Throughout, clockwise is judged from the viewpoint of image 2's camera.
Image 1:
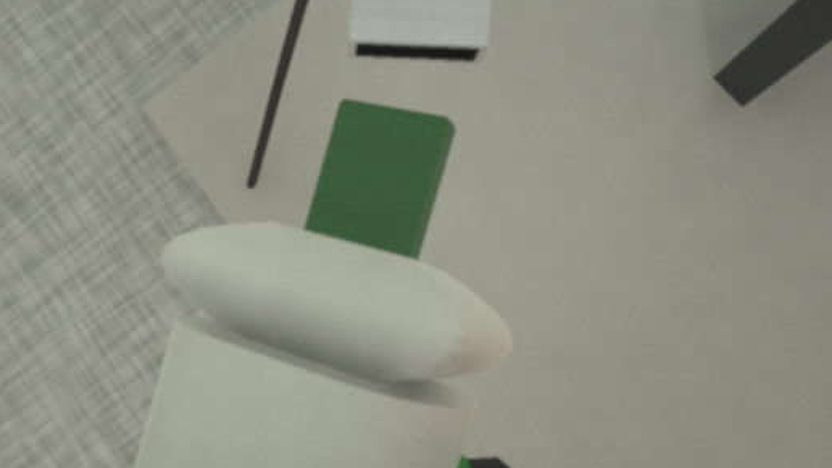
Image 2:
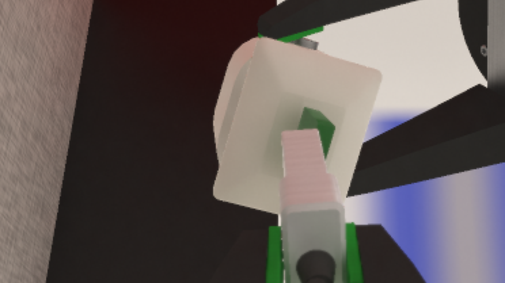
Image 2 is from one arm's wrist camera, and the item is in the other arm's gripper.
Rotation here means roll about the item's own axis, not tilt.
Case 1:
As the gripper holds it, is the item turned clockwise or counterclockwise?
Clockwise

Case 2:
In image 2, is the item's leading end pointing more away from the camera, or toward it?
Toward
